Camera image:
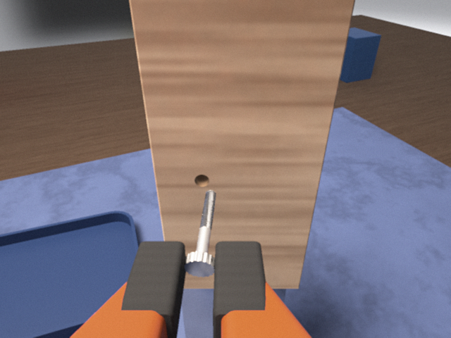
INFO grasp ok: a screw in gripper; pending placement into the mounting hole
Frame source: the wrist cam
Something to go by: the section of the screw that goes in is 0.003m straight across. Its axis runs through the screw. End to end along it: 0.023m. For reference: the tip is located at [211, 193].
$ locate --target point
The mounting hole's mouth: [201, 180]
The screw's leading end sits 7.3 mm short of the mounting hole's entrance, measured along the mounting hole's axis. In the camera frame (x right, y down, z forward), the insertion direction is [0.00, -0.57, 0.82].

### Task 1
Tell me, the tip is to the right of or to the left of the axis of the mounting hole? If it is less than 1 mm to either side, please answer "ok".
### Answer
Right
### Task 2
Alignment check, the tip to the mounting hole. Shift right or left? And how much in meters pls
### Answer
0.003 m left
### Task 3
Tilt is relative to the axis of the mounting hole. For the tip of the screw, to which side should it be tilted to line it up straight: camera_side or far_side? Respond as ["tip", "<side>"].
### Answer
["tip", "far_side"]
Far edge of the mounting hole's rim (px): [201, 186]
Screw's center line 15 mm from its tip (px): [204, 239]
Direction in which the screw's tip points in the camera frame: [0.08, -0.69, 0.72]
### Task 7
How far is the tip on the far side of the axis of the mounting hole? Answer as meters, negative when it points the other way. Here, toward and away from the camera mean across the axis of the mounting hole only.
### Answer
-0.001
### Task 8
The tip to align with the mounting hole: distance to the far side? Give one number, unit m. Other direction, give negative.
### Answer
0.001
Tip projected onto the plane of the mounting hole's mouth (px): [211, 178]
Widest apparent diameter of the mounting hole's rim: 15 px
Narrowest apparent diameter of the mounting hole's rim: 12 px
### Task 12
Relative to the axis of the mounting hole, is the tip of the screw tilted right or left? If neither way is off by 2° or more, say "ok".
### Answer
Right
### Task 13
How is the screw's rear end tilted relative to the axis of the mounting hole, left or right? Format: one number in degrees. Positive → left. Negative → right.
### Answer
4
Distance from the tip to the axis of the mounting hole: 0.003 m
